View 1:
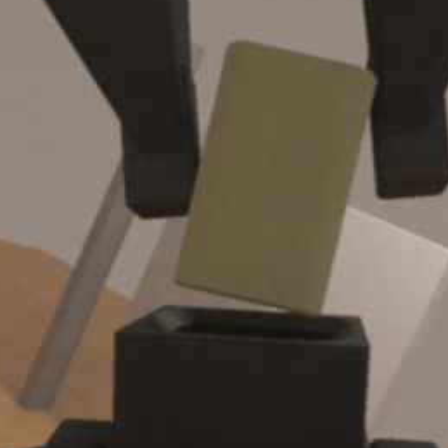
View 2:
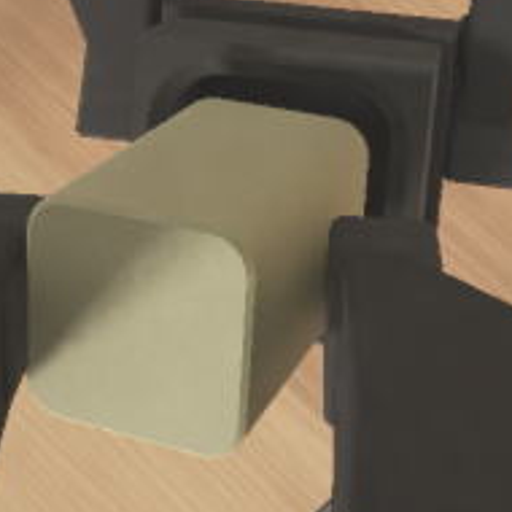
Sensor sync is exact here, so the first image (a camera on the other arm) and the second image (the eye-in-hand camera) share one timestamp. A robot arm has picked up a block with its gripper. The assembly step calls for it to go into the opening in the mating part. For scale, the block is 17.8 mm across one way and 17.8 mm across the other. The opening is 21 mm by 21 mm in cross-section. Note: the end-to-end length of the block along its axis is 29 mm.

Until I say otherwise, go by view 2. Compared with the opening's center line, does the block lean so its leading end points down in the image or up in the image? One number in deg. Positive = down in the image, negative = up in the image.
-5
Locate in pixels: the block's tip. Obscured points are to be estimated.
(270, 199)
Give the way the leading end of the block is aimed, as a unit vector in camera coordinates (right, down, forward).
[0.36, -0.22, 0.91]
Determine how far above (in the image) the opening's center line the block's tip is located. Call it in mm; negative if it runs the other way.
+0.2
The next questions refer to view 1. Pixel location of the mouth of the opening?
(253, 322)
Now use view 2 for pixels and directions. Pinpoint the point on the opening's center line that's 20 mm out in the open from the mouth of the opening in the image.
(227, 256)
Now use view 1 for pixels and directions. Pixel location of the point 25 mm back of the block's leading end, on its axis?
(296, 103)
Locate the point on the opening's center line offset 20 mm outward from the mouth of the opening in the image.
(261, 160)
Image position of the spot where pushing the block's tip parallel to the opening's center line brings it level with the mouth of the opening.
(249, 322)
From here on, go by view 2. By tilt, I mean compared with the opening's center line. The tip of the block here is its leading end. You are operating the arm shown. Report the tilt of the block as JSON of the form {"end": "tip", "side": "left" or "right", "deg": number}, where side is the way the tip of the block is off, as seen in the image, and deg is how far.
{"end": "tip", "side": "right", "deg": 10}
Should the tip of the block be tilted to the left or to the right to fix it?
The tip should be tilted to the left.
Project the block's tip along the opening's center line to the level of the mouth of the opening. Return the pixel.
(275, 192)
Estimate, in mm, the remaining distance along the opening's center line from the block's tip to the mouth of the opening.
2.7 mm
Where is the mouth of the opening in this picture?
(270, 194)
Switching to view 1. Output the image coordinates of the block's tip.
(250, 301)
